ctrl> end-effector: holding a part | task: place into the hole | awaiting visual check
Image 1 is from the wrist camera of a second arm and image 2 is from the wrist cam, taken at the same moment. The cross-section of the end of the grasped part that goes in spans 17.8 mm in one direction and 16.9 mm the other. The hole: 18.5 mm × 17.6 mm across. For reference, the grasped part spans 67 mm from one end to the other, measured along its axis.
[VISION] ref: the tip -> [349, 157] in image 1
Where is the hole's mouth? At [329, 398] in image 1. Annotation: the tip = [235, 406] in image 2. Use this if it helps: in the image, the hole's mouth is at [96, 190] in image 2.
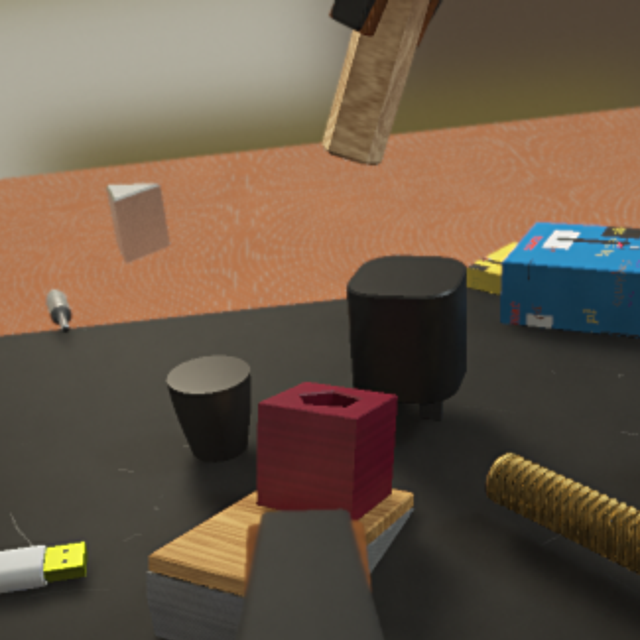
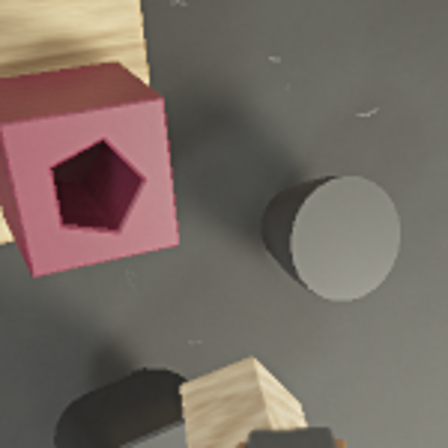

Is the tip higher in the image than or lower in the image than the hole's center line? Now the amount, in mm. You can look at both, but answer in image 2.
9.9 mm lower
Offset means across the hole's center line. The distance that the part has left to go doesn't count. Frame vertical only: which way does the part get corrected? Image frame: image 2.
Toward the top
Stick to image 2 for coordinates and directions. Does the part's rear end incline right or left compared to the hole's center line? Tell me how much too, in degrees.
14.7 deg left
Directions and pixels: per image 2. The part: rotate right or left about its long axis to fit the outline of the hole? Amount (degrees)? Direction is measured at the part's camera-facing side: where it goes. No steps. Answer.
0.0 deg
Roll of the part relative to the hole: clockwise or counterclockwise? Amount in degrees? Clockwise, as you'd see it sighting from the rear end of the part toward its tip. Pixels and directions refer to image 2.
0.0 deg
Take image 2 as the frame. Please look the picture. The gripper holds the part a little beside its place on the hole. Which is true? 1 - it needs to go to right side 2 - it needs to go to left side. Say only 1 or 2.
2
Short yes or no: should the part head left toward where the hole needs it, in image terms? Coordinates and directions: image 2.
Yes
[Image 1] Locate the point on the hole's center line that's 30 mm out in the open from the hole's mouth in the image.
[332, 297]
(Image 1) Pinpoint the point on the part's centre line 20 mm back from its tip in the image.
[370, 84]
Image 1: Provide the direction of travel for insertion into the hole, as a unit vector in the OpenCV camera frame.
[-0.02, 0.94, 0.33]
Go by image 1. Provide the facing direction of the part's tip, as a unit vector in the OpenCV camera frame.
[-0.26, 0.87, 0.41]
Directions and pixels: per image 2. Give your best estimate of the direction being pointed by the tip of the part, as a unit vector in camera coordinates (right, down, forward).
[-0.16, -0.62, 0.77]
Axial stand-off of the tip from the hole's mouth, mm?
67.8 mm
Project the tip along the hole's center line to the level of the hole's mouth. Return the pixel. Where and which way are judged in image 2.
[110, 236]
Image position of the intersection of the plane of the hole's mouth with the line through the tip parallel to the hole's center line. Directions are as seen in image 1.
[339, 391]
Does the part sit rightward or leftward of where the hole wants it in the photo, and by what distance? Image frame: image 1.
Rightward, 3.2 mm
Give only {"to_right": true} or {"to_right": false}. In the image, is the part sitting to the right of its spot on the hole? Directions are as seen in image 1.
{"to_right": true}
